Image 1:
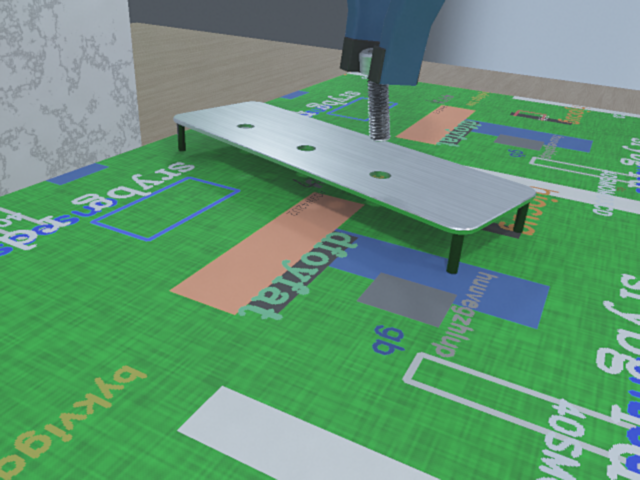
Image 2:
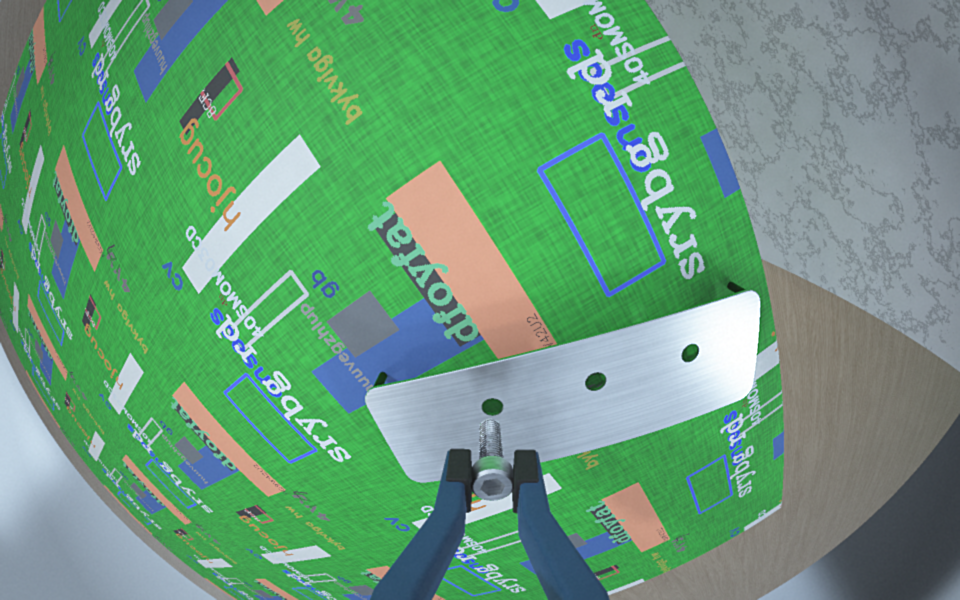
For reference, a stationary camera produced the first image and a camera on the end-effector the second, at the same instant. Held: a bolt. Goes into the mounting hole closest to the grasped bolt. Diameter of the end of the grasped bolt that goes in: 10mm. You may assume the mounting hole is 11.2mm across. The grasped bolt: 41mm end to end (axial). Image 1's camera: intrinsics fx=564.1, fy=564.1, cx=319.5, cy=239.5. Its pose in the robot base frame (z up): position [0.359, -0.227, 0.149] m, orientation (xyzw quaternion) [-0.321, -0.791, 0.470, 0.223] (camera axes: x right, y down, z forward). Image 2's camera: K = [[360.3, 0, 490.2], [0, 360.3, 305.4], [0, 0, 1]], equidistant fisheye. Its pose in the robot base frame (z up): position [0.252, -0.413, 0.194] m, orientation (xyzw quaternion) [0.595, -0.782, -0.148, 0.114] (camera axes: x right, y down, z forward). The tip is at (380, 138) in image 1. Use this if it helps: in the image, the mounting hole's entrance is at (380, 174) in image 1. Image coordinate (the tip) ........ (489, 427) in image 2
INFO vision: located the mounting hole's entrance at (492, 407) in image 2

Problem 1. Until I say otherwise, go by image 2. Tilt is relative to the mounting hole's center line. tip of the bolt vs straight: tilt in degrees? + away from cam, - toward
+8°
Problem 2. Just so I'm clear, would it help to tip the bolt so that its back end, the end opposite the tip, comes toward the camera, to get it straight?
No
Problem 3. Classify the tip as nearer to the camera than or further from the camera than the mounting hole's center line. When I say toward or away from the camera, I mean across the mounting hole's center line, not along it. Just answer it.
Nearer
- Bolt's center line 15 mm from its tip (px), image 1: (378, 107)
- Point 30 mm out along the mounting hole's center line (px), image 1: (386, 115)
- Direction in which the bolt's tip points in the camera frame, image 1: [0.09, 0.86, 0.50]
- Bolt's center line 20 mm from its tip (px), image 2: (491, 453)
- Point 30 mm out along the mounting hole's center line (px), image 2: (492, 448)
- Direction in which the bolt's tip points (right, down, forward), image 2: [-0.03, -0.23, 0.97]
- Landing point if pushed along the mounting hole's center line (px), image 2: (489, 401)
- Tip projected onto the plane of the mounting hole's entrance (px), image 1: (376, 176)
